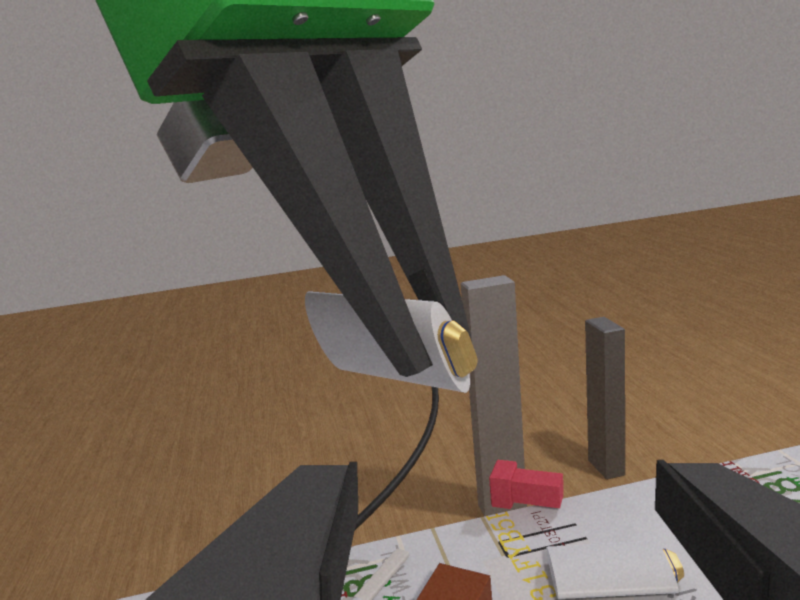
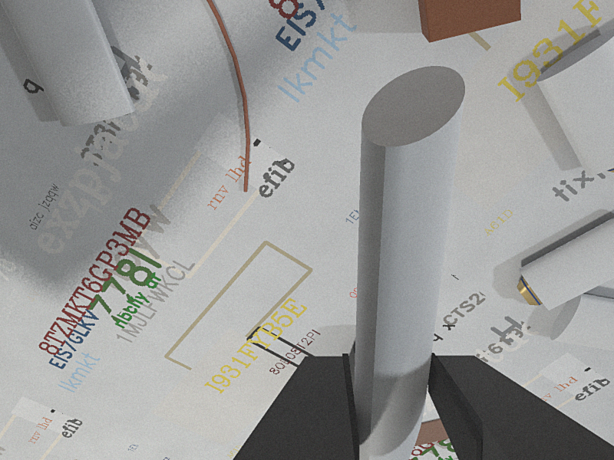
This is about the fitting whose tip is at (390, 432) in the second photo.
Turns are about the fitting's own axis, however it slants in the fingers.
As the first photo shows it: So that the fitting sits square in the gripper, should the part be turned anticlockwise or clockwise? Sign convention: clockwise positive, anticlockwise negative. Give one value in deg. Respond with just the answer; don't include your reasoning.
19.2
